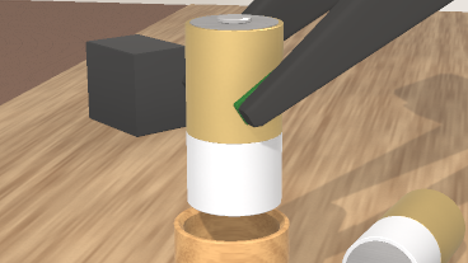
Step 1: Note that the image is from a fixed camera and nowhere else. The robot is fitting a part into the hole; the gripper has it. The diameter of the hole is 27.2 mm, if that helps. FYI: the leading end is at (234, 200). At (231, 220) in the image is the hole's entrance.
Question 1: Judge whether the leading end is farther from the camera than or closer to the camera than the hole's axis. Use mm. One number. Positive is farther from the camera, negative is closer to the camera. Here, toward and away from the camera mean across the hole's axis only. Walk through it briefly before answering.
Leading end at (234, 200), hole at (231, 220)
Gap along the axis ≈ 6.6 mm
Pushed straight in, it lands at (234, 222)
Its miss has a component of 1.9 px closer to the camera
Scale that way ≈ 1.31 px/mm
Offset = 1.9 / 1.31 = 1.5 mm
Answer: -1.5
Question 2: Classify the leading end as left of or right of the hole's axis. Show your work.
Leading end at (234, 200), hole at (231, 220)
Gap along the axis ≈ 6.6 mm
Pushed straight in, it lands at (234, 222)
Its miss has a component of 2.9 px right
Scale that way ≈ 3.58 px/mm
Offset = 2.9 / 3.58 = 0.8 mm
Answer: right
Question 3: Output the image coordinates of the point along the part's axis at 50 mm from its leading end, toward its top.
(234, 21)
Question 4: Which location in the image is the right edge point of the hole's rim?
(280, 220)
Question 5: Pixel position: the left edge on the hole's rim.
(183, 220)
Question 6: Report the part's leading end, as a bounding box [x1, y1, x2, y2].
[187, 185, 281, 217]
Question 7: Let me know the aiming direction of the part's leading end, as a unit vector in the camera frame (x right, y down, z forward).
[0.01, 0.96, 0.27]
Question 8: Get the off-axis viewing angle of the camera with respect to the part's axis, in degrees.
70 degrees
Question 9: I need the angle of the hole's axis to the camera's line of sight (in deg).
69 degrees
